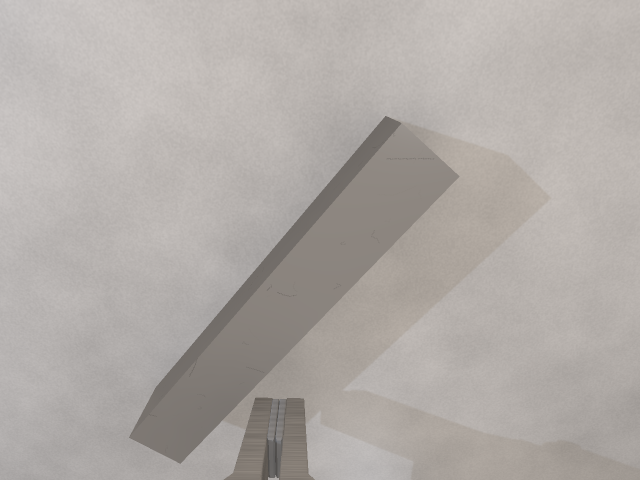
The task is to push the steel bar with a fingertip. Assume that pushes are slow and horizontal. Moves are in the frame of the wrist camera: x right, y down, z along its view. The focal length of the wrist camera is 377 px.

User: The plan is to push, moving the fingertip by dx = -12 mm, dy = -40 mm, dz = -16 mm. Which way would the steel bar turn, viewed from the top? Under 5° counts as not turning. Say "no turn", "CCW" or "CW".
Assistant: CW

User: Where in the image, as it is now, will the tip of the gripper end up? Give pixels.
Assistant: [232, 309]

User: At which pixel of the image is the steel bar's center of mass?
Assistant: [273, 305]

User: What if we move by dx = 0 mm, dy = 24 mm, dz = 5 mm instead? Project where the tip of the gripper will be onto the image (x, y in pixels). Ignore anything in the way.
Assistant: [281, 477]
